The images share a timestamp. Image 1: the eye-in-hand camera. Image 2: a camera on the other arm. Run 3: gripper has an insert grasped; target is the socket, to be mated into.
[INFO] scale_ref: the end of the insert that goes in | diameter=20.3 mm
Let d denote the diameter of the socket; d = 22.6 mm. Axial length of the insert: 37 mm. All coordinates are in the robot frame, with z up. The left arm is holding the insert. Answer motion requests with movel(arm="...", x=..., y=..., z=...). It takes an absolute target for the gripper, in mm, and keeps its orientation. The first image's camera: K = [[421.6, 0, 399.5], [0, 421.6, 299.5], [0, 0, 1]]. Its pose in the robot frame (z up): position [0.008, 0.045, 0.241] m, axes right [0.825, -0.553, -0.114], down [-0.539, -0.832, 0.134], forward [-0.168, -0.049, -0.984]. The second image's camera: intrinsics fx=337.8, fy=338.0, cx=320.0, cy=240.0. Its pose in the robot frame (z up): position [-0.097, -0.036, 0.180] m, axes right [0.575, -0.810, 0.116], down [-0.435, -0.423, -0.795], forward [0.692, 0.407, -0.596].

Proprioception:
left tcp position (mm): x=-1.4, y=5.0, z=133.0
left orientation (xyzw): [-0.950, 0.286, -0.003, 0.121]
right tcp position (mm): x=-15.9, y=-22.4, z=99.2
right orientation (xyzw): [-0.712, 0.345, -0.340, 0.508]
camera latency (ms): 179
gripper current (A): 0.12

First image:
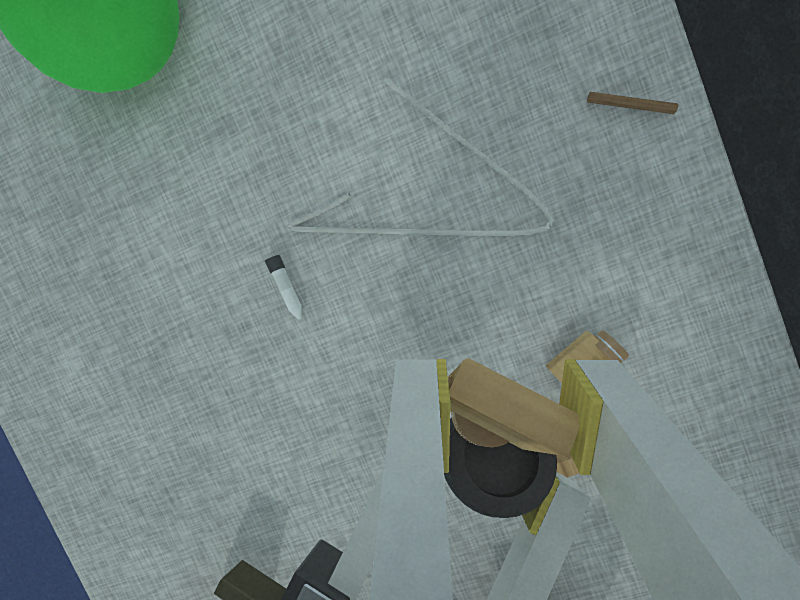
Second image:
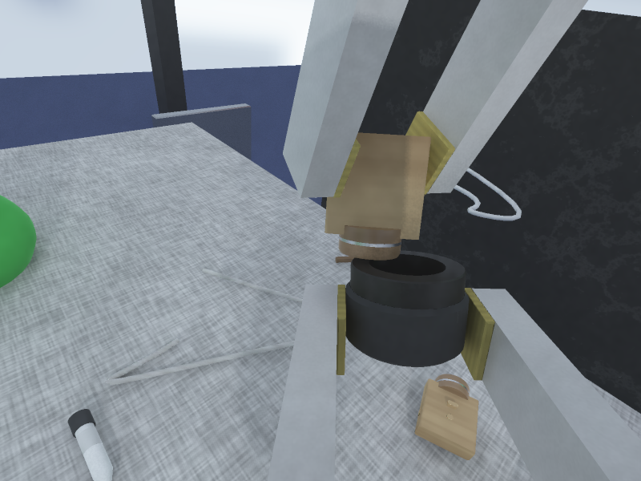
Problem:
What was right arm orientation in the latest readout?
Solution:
[-0.712, 0.345, -0.340, 0.508]
